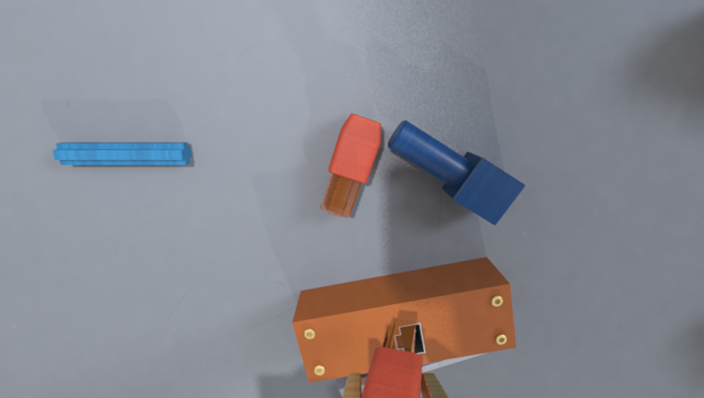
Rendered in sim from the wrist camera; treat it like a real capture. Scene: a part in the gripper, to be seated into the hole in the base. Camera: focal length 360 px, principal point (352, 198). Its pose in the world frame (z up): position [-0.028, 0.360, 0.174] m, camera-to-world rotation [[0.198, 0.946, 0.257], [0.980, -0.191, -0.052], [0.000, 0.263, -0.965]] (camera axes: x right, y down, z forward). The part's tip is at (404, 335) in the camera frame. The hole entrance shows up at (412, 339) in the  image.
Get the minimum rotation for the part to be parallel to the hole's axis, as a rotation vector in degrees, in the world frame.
[-16, 0, 0]

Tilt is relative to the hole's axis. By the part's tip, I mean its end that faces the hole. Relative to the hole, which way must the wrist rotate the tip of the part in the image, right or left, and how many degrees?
Left, 16 degrees

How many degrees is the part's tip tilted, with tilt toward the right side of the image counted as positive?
16°

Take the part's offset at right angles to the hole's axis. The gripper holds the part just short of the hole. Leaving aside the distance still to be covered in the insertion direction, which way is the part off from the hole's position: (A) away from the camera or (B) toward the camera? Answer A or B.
B

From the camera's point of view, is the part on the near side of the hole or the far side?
The near side.

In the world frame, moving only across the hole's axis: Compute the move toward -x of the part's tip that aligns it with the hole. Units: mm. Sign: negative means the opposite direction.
-13.7

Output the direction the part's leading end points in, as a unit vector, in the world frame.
[0.00, 0.27, -0.96]

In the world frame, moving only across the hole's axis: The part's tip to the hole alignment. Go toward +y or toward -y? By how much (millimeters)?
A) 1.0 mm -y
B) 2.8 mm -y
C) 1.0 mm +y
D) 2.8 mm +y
D

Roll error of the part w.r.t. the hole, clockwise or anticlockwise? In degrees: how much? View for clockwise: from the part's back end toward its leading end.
Clockwise, 11 degrees

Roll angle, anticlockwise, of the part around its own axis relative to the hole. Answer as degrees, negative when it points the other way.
-11
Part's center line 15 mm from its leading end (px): (397, 369)
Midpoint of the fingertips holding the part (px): (390, 380)
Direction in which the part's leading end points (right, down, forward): [0.26, -0.31, 0.91]
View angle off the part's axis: 39 degrees
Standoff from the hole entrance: 15.1 mm
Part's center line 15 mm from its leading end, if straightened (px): (412, 368)
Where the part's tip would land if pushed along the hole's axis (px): (398, 309)
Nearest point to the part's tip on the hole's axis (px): (419, 368)
